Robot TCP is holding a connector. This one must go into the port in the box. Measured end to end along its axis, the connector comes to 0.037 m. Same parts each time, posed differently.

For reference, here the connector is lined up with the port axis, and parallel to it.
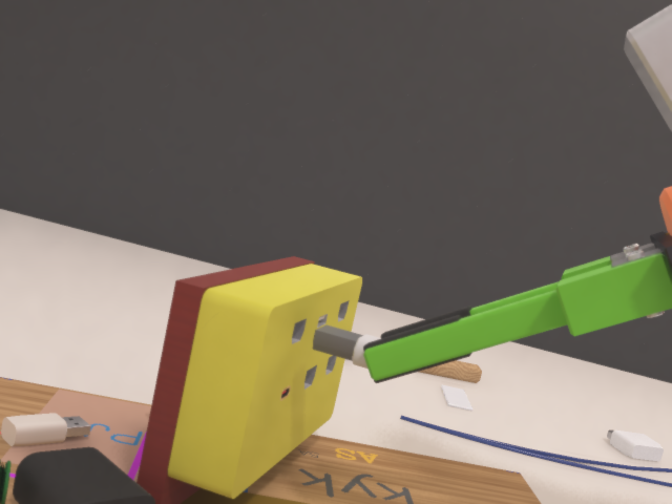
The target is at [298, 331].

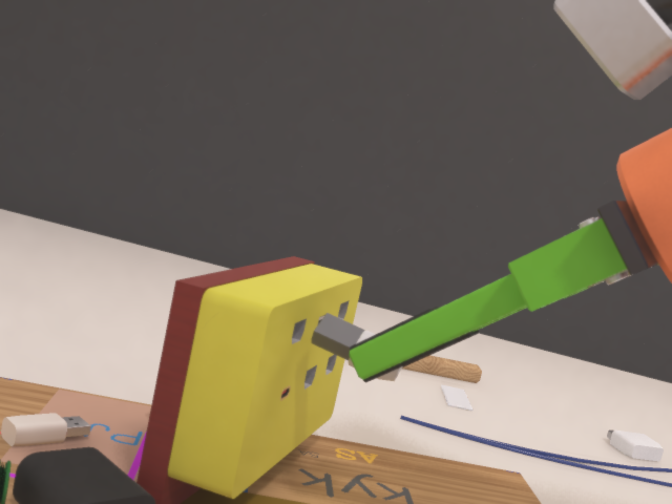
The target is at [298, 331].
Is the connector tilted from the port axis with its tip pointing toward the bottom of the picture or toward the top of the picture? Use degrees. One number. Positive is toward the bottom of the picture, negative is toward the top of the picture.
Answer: -9
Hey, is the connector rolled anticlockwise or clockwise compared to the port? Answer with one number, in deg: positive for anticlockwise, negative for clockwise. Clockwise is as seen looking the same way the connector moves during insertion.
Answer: +25
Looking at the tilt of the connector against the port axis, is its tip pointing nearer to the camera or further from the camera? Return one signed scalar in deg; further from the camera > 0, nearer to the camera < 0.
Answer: -6
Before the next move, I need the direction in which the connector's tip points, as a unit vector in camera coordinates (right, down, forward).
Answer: [-0.90, -0.40, 0.18]

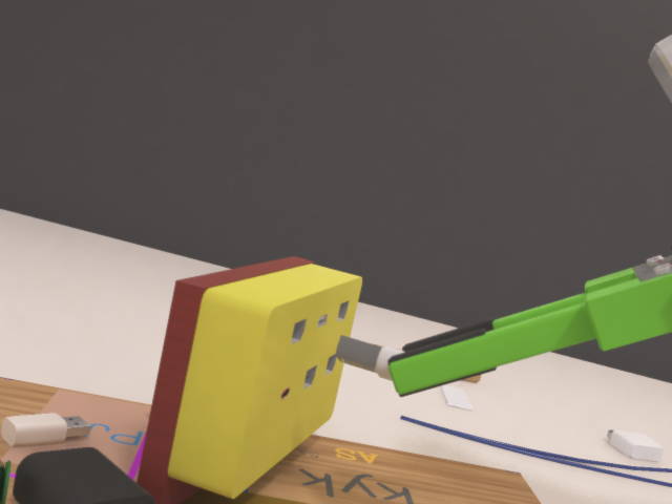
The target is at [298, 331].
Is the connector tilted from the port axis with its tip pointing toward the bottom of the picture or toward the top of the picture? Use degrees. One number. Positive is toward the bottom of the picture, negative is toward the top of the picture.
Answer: -1
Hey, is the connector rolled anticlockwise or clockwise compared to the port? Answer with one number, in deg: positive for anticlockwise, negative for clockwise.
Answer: -25
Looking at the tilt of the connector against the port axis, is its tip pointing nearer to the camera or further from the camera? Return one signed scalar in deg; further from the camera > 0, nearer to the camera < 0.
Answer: +2
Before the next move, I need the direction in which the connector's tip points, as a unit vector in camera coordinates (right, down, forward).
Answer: [-0.92, -0.25, 0.30]

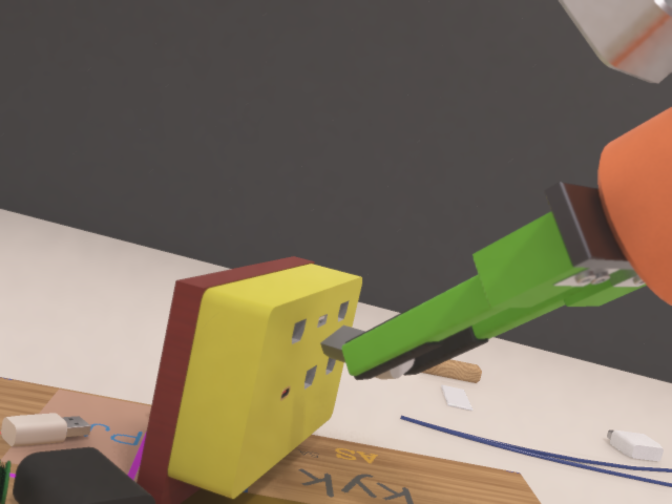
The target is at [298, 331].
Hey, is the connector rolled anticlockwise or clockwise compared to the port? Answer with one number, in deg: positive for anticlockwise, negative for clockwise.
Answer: +30
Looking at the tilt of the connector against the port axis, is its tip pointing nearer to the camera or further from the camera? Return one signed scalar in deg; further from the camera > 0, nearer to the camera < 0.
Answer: +30
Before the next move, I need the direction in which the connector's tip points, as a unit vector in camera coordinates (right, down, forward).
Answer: [-0.69, -0.14, 0.71]

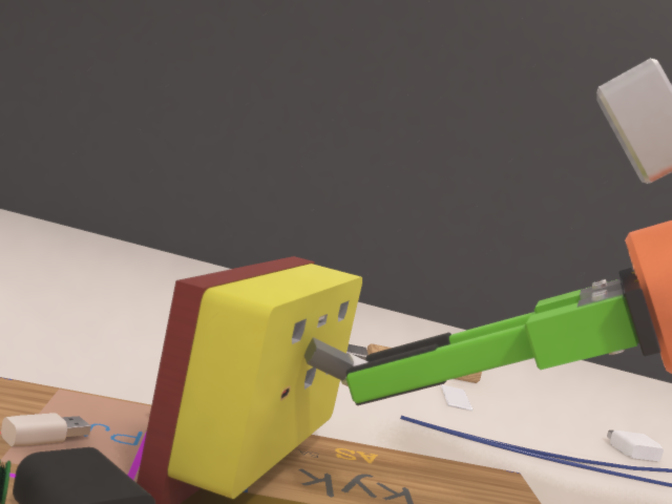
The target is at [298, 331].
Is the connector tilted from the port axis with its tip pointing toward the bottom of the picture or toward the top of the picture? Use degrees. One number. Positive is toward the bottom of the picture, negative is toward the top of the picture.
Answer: -9
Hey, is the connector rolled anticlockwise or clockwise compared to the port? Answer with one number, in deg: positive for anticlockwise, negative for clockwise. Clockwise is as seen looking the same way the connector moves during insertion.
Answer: -1
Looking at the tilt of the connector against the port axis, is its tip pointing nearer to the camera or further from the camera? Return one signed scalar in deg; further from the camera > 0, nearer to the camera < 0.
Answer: -31
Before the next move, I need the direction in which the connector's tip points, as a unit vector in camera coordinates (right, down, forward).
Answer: [-0.86, -0.44, -0.25]

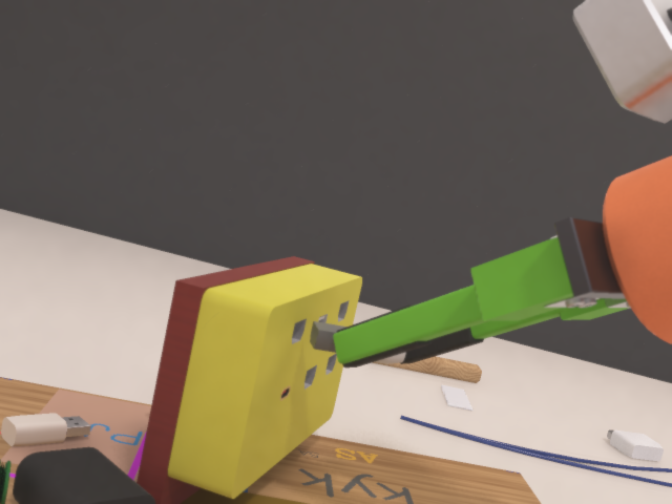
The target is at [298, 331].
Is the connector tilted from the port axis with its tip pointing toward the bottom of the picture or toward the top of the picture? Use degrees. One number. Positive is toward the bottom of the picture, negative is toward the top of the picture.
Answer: +6
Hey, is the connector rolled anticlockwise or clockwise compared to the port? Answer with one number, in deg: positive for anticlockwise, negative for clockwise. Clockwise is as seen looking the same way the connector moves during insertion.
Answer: 0
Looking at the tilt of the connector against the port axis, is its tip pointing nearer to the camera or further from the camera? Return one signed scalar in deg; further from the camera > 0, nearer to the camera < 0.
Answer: -27
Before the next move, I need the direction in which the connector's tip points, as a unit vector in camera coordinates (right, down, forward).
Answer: [-0.96, -0.18, -0.22]

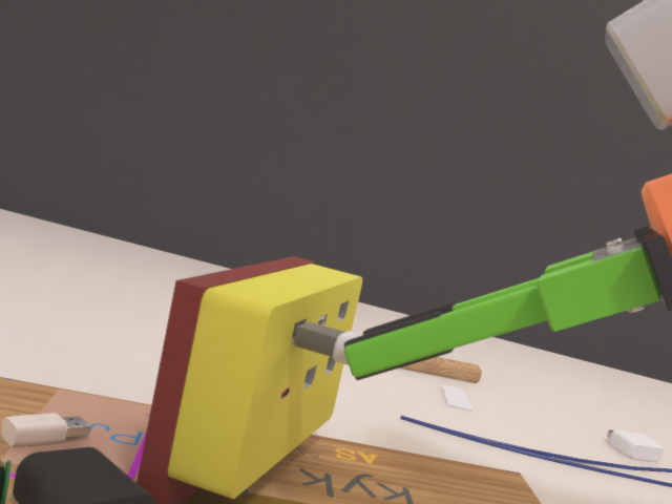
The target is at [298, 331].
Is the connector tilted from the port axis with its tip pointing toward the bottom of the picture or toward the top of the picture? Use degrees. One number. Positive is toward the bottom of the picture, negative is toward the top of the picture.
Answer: 0
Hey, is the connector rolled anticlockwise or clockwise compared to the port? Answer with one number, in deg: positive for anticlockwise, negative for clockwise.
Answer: 0
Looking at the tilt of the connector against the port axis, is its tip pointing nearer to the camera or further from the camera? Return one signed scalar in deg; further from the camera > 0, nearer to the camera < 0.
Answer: +3
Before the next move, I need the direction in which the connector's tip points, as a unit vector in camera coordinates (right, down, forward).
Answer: [-0.92, -0.24, 0.32]

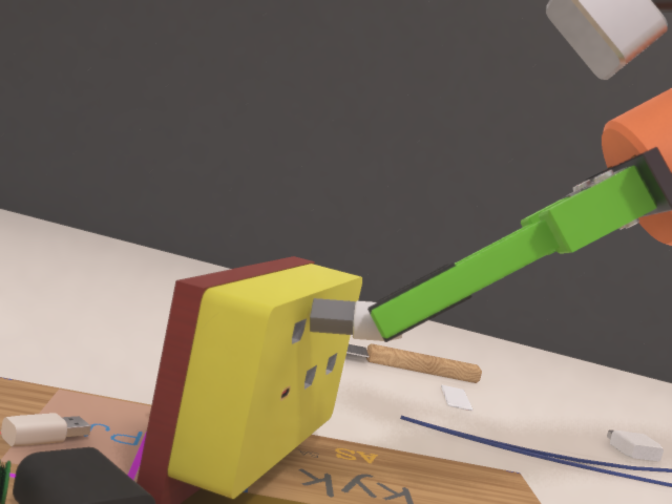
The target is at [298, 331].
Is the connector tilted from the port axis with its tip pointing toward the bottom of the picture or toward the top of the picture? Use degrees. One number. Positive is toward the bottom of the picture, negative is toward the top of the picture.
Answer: +11
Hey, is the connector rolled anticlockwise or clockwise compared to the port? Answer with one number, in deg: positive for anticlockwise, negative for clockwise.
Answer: +24
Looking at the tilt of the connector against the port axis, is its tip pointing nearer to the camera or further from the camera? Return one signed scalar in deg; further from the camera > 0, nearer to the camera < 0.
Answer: -11
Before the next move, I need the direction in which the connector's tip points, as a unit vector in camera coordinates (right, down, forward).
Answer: [-1.00, -0.07, 0.05]
